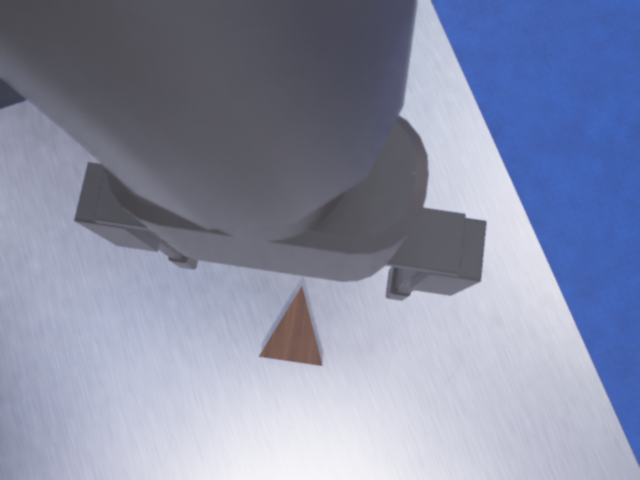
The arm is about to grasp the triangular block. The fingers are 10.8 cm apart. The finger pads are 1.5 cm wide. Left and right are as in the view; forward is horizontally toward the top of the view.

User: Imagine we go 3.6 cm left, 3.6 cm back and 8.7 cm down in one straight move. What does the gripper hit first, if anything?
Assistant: Nothing
